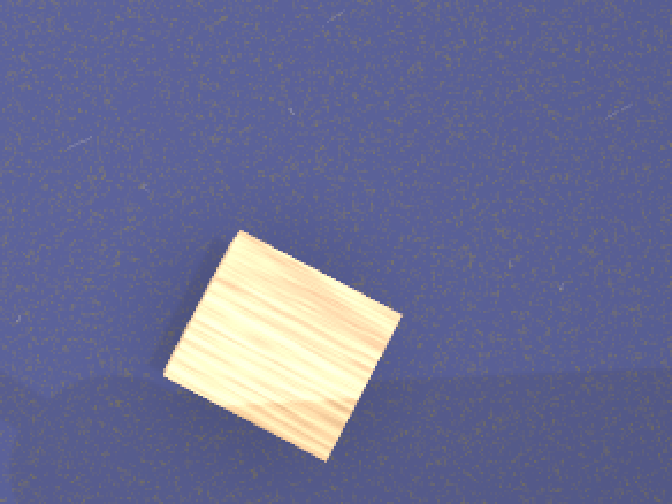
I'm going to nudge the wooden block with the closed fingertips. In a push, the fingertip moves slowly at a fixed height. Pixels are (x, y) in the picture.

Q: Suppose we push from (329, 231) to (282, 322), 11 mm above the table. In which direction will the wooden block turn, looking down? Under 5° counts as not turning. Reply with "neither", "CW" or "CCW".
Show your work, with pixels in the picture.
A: In the picture, it goes mostly down.
The center of mass is at (274, 343). Projected to the push's height, it's at (269, 342).
The push's line passes through the center of mass.
Pushing down, through the center of mass, slides it with almost no turn.
Answer: neither
